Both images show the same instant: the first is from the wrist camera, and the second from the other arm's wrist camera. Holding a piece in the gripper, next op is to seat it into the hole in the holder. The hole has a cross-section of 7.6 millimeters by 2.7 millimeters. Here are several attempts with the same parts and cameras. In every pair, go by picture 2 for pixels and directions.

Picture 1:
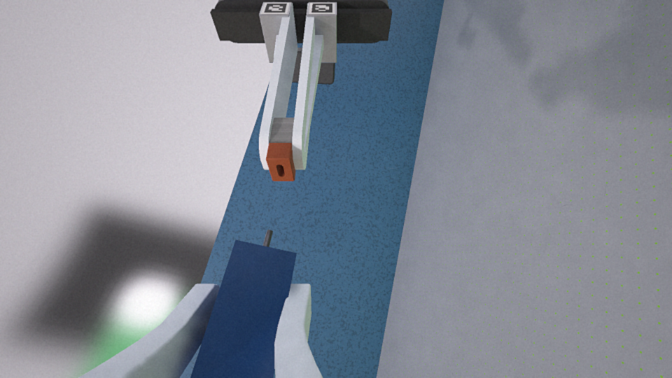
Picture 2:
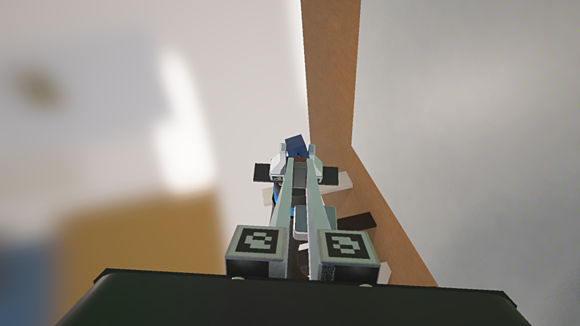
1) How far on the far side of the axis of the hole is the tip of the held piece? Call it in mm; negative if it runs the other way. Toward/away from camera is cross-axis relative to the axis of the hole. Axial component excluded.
3.8
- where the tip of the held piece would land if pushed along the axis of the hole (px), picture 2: (299, 171)

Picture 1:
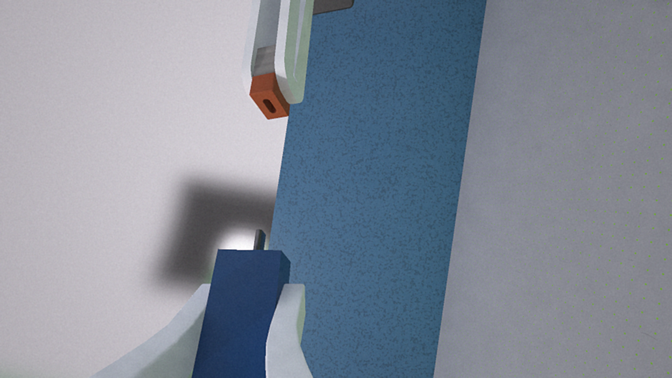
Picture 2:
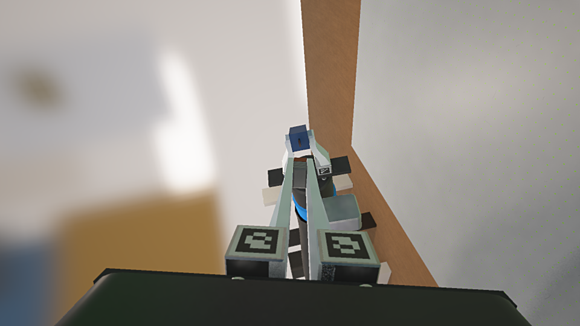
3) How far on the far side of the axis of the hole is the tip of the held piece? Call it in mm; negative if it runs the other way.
-5.3
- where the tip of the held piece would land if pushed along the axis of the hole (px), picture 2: (299, 159)
